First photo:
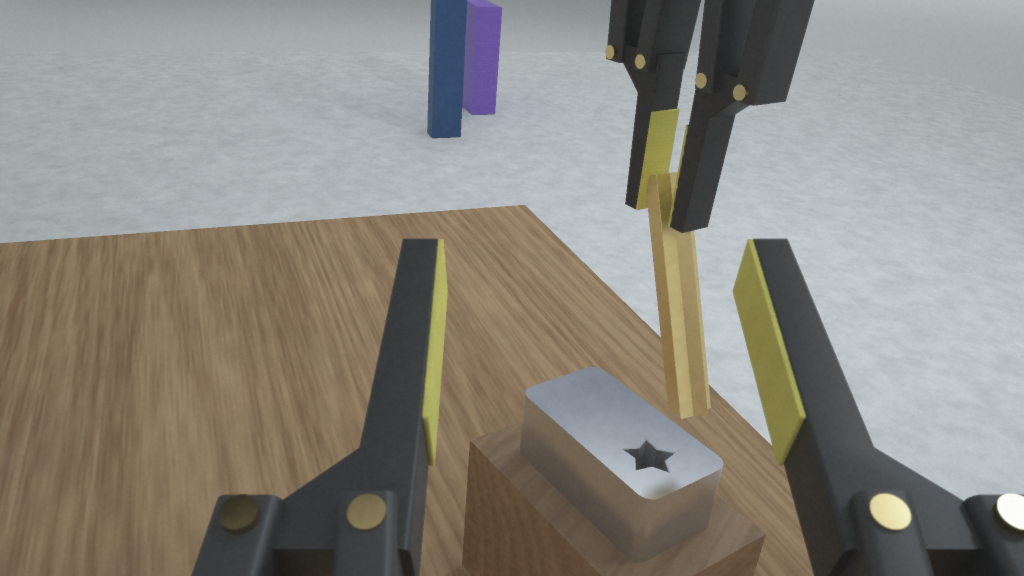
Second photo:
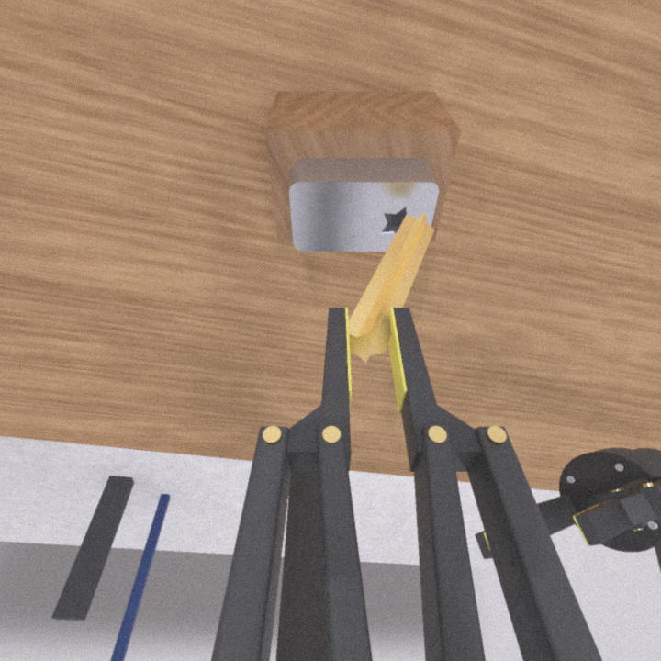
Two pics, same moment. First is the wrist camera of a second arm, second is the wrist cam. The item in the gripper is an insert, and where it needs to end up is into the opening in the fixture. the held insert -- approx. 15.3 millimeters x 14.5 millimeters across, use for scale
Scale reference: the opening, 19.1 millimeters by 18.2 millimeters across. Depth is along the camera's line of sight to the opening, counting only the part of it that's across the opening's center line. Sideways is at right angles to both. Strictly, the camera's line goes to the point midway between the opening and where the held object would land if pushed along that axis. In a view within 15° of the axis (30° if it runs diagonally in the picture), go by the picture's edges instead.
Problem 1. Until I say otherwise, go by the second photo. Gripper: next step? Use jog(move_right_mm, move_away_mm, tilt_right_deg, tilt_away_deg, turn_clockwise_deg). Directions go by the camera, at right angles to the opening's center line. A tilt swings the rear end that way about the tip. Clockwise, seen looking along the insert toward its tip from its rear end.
jog(-9.3, 7.6, 20, 10, 0)
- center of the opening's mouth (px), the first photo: (649, 456)
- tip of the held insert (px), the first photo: (691, 412)
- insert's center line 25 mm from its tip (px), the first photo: (684, 344)
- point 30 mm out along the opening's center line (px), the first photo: (662, 388)
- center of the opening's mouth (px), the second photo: (397, 223)
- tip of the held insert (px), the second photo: (418, 226)
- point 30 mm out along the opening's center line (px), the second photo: (405, 256)
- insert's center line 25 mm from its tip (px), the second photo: (405, 253)
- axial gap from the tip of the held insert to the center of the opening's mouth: 20 mm
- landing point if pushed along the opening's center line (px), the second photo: (411, 205)
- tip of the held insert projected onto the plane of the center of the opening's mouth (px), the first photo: (681, 456)
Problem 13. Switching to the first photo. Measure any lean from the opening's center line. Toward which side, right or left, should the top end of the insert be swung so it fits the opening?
right
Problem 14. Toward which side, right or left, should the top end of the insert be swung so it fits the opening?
right
